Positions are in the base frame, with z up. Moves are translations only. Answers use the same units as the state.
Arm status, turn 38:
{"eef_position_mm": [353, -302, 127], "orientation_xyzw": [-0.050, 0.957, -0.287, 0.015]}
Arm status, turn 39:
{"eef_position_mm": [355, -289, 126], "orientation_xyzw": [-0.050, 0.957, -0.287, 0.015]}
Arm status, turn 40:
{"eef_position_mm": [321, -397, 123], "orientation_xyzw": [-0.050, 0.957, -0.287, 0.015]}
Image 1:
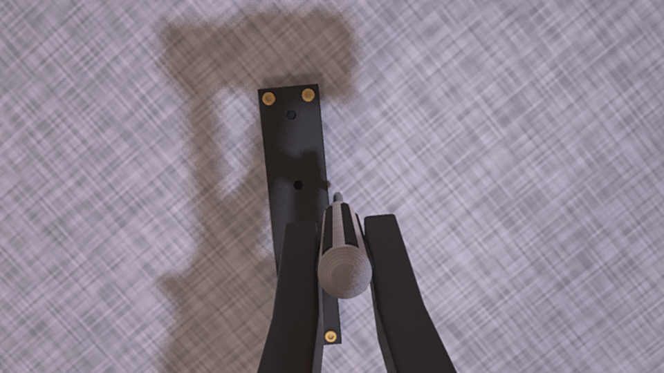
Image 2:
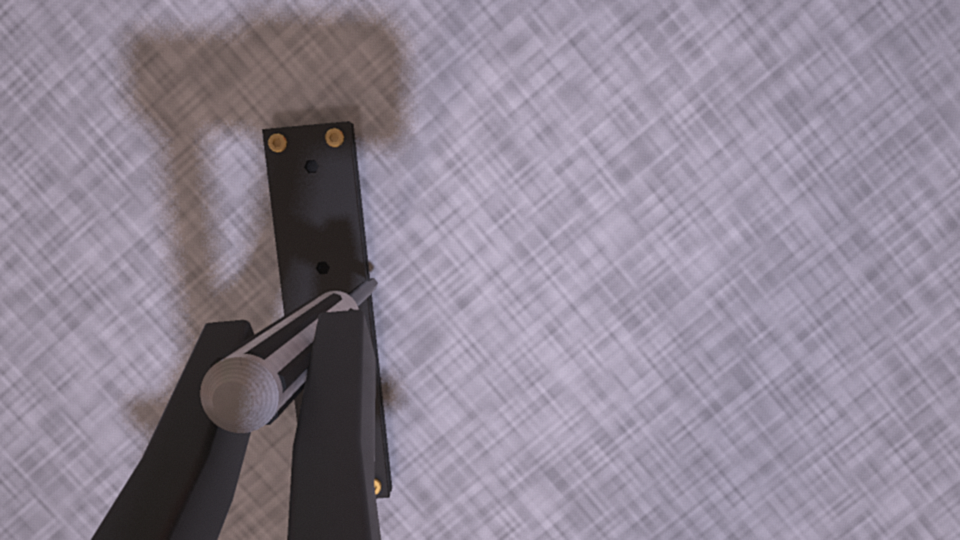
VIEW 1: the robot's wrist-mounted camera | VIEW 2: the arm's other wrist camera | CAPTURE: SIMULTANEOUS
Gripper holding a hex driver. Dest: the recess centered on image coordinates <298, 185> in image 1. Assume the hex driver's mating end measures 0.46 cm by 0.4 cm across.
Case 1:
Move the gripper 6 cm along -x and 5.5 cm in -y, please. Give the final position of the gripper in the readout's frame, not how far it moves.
[261, -452, 123]

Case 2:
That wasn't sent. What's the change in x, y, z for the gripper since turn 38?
[-32, -95, -4]
